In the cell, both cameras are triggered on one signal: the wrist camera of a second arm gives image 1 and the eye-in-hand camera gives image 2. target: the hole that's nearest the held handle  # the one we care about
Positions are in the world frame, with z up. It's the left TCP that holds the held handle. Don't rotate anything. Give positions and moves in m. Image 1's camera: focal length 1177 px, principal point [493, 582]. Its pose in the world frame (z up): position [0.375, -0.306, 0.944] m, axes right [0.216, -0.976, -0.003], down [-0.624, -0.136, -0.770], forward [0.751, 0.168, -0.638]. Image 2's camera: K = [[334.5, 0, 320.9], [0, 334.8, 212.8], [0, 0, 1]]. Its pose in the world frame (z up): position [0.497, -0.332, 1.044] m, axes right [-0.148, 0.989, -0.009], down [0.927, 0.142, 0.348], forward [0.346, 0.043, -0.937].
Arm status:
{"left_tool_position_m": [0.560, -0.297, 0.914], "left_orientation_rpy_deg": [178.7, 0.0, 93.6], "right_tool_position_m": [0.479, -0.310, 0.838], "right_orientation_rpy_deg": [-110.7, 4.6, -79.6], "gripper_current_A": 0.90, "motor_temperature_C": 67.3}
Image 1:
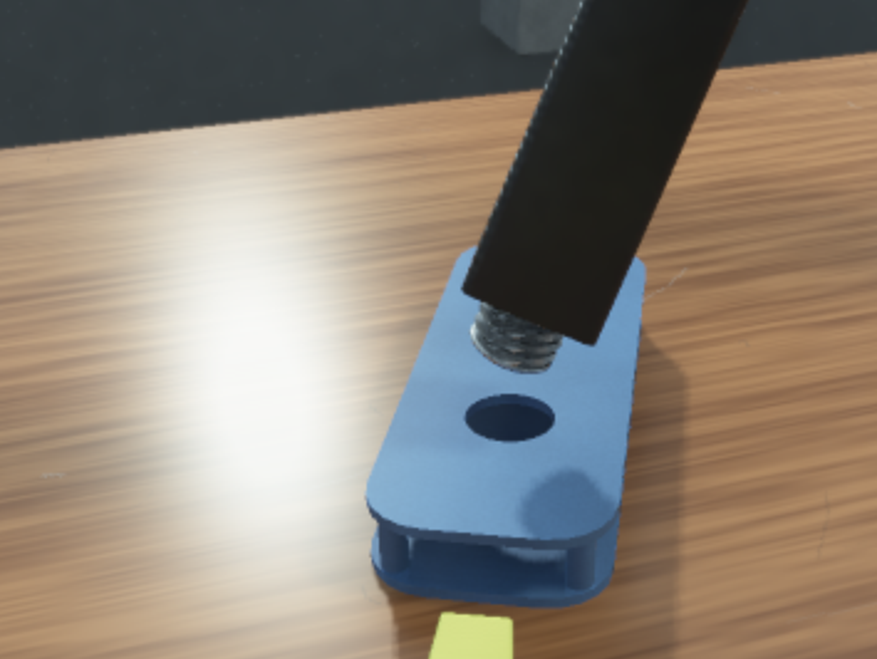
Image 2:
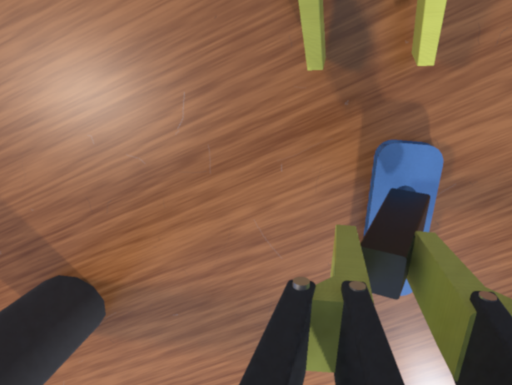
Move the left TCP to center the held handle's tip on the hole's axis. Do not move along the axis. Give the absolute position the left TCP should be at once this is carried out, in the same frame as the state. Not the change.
[0.560, -0.297, 0.914]

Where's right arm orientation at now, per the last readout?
[-110.7, 4.6, -79.6]
